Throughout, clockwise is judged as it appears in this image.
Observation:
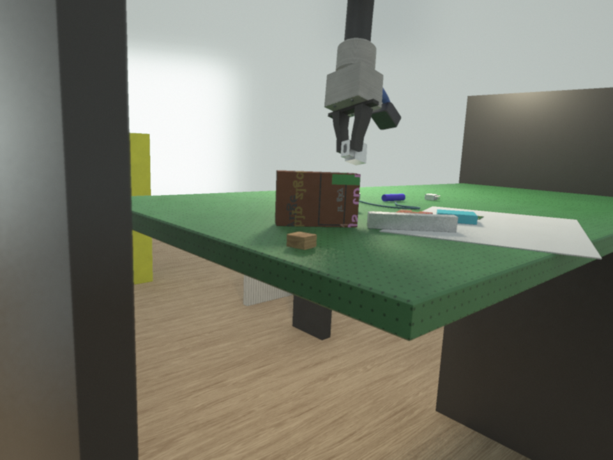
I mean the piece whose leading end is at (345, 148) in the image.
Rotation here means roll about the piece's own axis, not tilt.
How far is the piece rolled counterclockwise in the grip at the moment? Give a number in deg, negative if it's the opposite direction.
1
